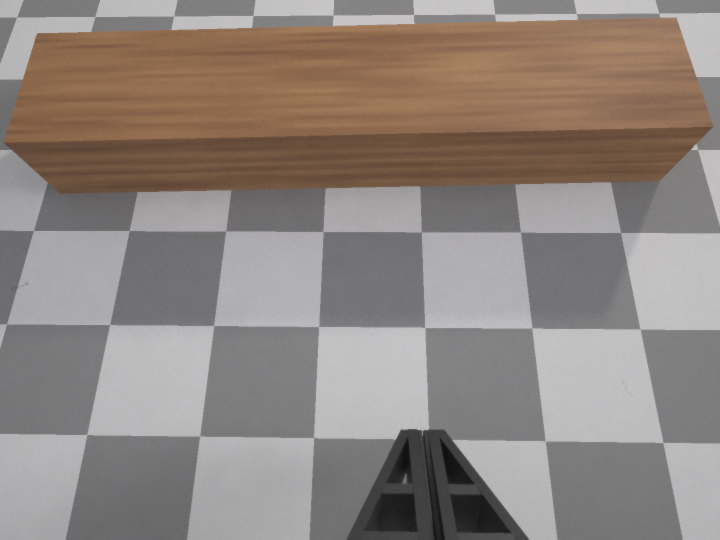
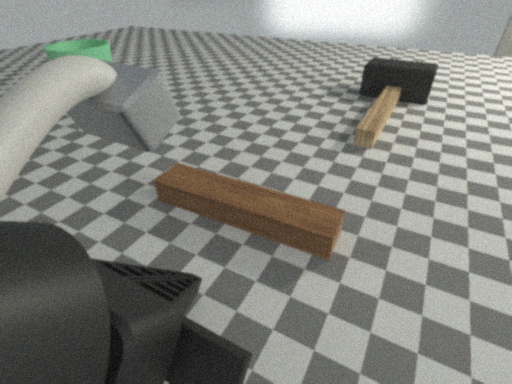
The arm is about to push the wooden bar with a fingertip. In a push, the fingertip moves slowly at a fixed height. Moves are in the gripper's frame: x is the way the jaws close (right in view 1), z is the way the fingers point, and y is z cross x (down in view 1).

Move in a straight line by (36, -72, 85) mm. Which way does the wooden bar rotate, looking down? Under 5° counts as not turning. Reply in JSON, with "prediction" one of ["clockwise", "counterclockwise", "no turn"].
{"prediction": "counterclockwise"}

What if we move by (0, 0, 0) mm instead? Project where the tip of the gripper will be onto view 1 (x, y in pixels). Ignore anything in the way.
(421, 448)
